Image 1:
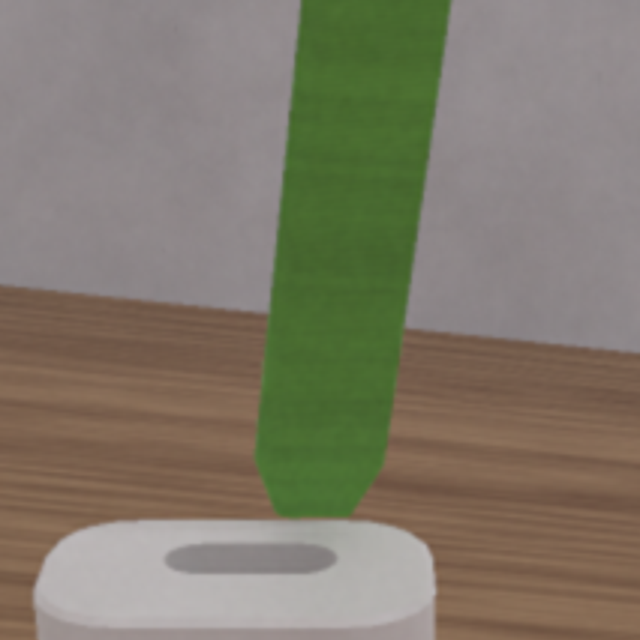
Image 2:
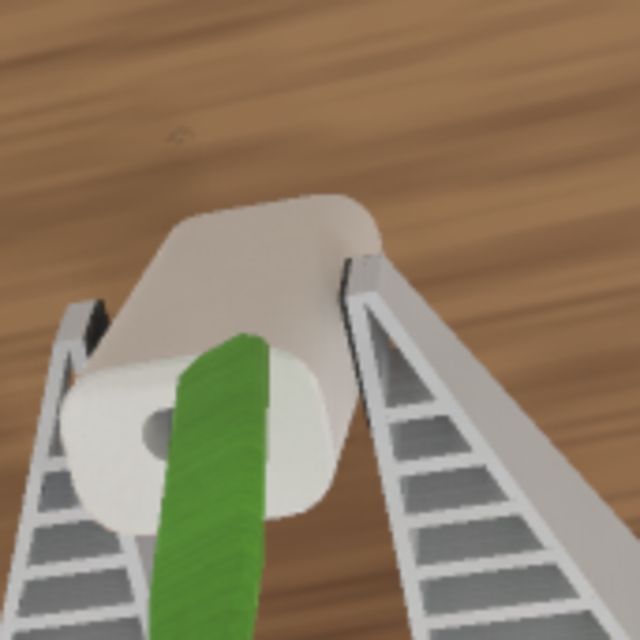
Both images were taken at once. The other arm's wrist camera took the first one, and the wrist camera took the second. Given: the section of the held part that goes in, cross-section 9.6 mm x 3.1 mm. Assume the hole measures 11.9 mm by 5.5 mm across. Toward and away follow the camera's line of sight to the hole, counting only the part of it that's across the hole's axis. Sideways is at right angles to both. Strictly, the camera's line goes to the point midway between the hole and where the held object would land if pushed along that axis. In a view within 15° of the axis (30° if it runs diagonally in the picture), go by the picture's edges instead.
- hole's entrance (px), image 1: (250, 558)
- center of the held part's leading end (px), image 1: (313, 512)
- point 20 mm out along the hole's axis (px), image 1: (241, 262)
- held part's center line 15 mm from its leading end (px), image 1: (338, 308)
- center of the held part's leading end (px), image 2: (225, 352)
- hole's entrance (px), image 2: (201, 430)
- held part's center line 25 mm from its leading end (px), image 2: (216, 454)
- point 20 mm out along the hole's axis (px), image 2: (163, 511)
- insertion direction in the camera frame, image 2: [0.16, -0.49, 0.86]
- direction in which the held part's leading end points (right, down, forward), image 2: [0.02, -0.51, 0.86]
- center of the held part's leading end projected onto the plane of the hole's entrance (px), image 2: (225, 351)
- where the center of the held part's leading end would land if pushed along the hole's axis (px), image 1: (313, 518)
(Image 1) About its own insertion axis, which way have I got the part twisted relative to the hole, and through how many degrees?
Counterclockwise, through 18 degrees.
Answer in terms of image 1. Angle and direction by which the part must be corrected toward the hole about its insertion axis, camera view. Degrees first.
18° clockwise
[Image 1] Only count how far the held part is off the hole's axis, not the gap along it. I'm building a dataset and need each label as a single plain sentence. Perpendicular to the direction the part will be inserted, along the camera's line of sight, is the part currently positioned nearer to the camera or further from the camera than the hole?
It is positioned further from the camera.
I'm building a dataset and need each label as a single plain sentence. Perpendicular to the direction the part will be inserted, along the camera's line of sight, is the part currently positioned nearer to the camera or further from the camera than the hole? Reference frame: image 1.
It is positioned further from the camera.
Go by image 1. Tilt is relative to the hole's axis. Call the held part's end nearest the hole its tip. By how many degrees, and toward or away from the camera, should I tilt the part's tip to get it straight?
3 degrees, toward the camera.
